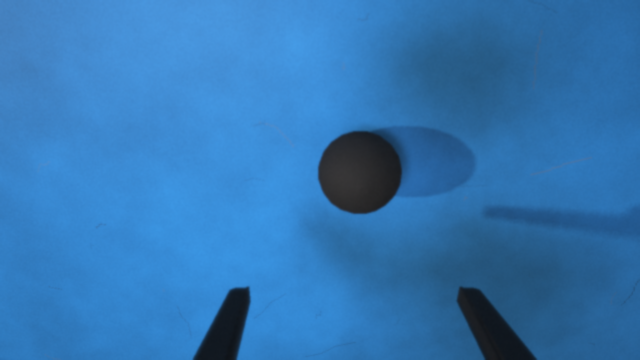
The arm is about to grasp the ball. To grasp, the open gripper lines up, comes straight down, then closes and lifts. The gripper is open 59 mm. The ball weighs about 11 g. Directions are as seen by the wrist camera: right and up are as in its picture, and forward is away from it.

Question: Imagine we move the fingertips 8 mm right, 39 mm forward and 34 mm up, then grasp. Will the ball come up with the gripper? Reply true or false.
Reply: true

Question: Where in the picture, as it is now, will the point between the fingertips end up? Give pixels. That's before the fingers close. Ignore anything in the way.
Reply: [364, 174]

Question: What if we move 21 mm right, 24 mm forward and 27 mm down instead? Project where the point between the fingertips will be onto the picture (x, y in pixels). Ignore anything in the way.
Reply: [407, 347]

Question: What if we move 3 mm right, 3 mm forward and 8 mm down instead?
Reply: [362, 317]

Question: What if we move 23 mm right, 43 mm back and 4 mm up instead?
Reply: [515, 352]

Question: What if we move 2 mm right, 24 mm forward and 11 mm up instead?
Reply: [352, 239]
